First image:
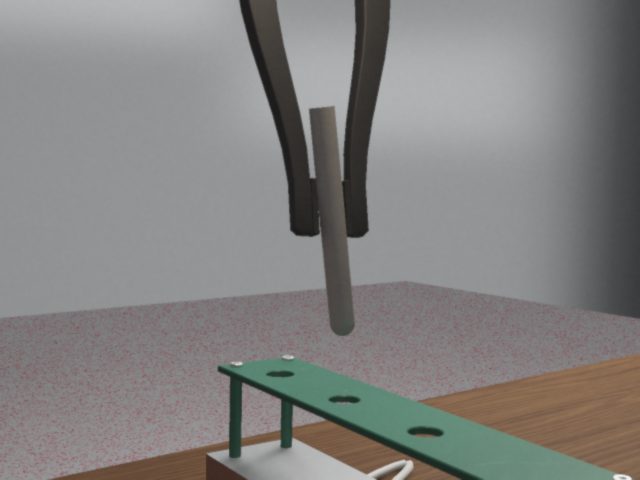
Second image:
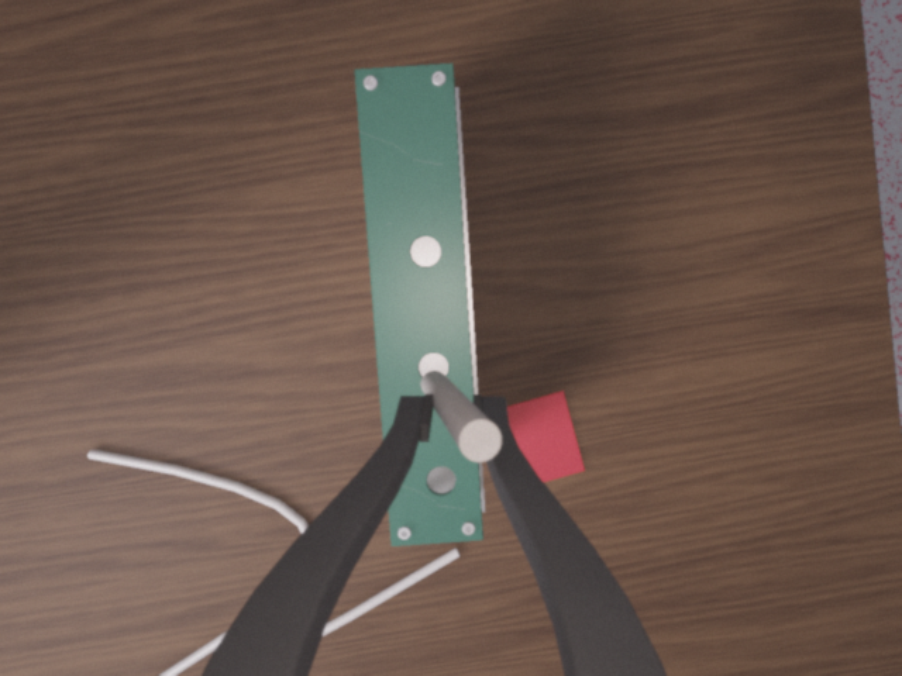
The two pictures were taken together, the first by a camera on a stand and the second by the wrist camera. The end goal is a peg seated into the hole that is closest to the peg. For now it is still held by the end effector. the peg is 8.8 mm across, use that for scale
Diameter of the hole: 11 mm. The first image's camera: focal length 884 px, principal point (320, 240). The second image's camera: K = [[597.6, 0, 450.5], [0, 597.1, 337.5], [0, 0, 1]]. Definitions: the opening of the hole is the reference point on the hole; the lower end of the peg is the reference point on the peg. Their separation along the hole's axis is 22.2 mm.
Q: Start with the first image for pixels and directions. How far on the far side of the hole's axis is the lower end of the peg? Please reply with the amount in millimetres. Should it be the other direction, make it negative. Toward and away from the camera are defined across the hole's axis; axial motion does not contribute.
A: 1
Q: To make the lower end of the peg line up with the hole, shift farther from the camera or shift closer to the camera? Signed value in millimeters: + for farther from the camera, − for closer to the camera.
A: -1
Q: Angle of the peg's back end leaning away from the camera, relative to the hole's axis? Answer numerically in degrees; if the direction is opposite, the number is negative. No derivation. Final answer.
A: -4
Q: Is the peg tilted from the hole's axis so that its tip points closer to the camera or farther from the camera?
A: farther
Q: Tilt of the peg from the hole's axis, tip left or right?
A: right
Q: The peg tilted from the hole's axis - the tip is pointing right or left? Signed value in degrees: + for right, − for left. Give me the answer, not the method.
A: 7
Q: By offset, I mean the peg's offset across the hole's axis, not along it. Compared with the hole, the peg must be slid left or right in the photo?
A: Right
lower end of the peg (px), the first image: (343, 335)
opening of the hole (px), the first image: (344, 399)
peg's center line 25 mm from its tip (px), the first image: (336, 264)
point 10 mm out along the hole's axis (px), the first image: (344, 371)
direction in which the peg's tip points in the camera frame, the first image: [0.10, 0.98, 0.15]
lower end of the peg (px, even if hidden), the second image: (432, 381)
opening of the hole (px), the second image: (433, 368)
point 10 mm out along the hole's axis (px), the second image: (433, 371)
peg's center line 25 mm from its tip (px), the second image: (443, 394)
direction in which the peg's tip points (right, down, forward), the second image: [-0.15, -0.08, 0.98]
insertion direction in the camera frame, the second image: [-0.02, -0.08, 1.00]
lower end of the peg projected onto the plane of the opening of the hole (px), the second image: (433, 372)
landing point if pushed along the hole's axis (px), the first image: (341, 398)
